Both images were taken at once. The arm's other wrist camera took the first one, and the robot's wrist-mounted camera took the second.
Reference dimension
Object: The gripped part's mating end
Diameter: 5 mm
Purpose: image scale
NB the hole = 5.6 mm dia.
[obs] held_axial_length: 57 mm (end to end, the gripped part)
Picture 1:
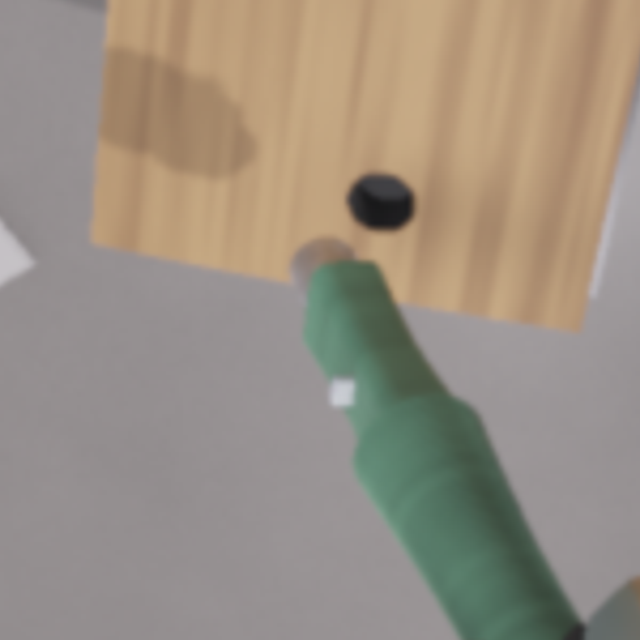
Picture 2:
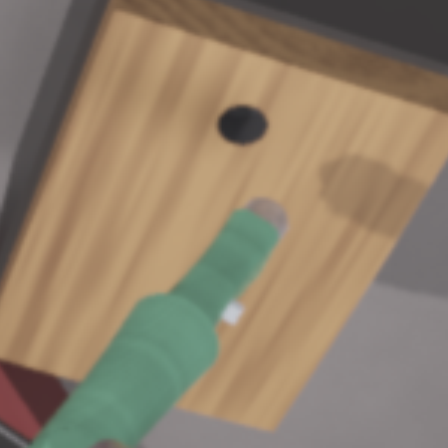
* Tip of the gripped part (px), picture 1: (321, 264)
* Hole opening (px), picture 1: (381, 202)
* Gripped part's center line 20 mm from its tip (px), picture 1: (411, 434)
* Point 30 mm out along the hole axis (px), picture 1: (331, 434)
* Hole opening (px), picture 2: (242, 125)
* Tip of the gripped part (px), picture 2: (266, 217)
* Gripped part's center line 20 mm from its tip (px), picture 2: (181, 325)
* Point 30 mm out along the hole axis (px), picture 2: (241, 323)
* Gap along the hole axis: 12 mm
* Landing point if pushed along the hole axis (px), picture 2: (265, 143)
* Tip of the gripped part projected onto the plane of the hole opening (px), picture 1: (343, 179)
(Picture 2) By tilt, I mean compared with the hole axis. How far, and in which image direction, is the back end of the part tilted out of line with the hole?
23° to the left
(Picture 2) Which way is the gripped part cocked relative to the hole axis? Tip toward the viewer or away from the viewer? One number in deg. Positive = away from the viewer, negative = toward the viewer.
9
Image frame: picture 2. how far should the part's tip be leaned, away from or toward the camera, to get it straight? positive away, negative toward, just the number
-9°
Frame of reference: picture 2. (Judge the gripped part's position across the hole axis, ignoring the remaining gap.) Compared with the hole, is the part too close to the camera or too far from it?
Too far
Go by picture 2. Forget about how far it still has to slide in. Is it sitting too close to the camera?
No
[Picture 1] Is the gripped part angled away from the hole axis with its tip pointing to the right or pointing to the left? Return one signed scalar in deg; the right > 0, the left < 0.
-24
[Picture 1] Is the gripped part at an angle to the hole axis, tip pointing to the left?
Yes
